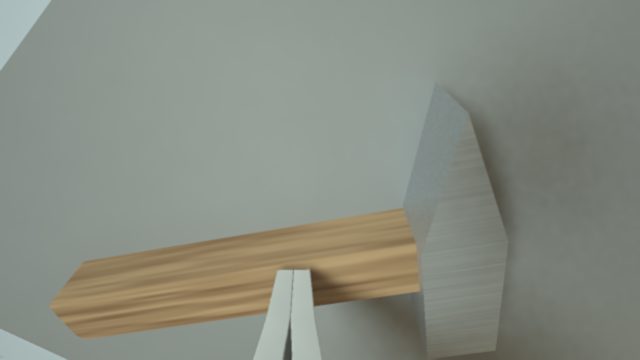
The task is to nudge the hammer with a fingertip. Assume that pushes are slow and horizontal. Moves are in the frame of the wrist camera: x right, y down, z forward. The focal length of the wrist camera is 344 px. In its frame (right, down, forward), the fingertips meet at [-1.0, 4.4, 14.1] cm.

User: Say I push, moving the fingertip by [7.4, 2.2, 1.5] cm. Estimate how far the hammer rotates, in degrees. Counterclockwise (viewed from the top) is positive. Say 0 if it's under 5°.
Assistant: 23

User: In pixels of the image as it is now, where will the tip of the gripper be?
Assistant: [461, 325]
